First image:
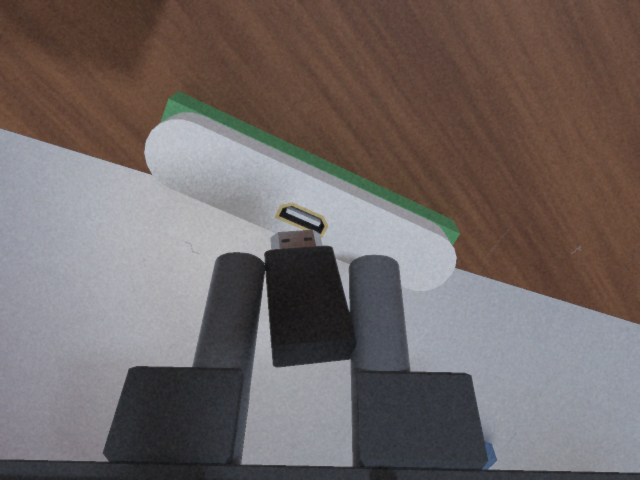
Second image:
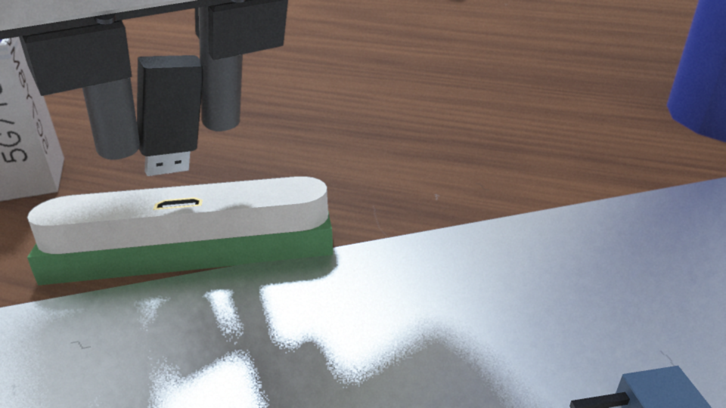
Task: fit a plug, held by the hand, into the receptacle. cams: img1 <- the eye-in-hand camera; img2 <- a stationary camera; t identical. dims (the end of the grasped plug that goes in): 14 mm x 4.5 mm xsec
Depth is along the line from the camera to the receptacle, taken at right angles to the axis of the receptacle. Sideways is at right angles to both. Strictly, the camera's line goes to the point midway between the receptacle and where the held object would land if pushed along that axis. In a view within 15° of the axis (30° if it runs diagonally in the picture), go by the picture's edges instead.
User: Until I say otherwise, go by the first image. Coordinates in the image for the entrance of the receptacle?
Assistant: (303, 218)
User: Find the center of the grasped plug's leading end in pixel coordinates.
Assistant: (295, 236)
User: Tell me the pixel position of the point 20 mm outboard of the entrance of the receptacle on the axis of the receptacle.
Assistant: (301, 247)
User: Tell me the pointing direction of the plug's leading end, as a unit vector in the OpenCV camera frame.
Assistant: [-0.15, -0.63, 0.76]
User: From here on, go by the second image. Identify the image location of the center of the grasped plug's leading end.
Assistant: (166, 169)
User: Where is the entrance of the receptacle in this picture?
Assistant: (178, 203)
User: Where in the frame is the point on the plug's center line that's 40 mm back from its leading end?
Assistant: (171, 61)
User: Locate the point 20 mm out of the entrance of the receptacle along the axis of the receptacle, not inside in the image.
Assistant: (168, 151)
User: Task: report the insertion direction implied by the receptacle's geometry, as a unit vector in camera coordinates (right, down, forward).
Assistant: [0.02, 0.88, 0.48]
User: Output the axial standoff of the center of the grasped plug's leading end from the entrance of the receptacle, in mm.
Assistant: 13.4 mm
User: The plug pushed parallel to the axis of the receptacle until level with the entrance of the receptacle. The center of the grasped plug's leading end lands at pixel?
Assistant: (173, 204)
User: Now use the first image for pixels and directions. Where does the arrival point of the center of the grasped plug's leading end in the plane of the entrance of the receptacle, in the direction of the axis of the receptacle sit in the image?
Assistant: (297, 218)
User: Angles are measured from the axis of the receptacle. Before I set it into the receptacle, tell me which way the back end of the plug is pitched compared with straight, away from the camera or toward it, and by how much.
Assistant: Away from the camera by 13.9°
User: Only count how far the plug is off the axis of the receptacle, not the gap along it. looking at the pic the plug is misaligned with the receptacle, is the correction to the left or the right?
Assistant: to the right
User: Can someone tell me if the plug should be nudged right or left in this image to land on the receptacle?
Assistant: It should be nudged right.
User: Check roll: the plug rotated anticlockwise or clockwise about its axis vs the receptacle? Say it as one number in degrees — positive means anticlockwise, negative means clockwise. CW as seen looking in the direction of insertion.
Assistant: 25.2
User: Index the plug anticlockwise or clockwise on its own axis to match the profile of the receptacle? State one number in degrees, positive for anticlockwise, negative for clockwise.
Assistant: -25.2
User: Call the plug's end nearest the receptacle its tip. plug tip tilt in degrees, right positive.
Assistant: -8.9
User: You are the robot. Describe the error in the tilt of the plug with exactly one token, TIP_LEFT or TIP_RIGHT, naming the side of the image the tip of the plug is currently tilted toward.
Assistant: TIP_LEFT
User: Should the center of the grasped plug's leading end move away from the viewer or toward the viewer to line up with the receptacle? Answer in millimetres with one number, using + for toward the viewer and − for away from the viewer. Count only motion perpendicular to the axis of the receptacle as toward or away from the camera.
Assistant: 0.0
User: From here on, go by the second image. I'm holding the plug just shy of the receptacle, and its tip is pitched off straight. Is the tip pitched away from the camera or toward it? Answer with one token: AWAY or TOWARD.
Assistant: AWAY
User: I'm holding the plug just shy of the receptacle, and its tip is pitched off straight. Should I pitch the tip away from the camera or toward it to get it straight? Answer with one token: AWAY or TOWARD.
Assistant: TOWARD
